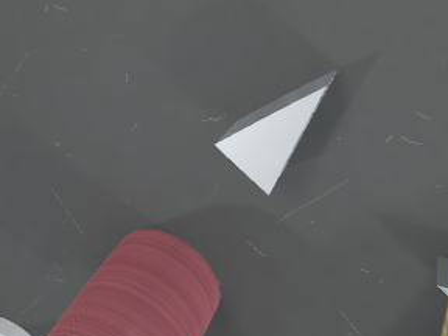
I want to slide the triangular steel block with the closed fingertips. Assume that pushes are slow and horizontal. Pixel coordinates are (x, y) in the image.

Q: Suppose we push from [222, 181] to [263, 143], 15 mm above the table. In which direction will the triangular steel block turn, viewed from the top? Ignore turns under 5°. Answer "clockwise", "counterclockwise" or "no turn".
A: no turn
